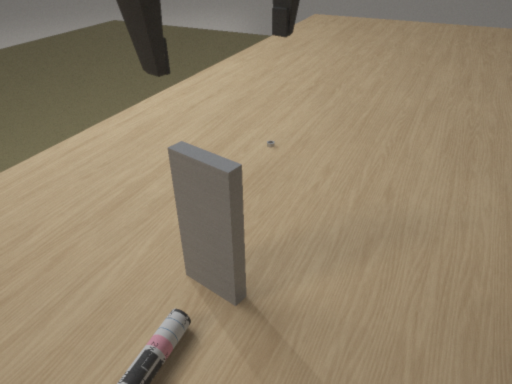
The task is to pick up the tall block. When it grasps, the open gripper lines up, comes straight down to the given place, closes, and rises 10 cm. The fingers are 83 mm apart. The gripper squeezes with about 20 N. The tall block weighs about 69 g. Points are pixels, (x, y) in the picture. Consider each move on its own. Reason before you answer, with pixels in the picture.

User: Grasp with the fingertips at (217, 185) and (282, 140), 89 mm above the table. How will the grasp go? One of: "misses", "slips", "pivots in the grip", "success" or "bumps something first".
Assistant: Way in: a finger hits the tall block at (206, 151).
Answer: bumps something first

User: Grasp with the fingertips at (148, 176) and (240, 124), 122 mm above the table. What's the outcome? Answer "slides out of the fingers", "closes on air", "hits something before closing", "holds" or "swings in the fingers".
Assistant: Way in: clear.
Between the pads: nothing. They close 7 mm short of it.
Answer: closes on air
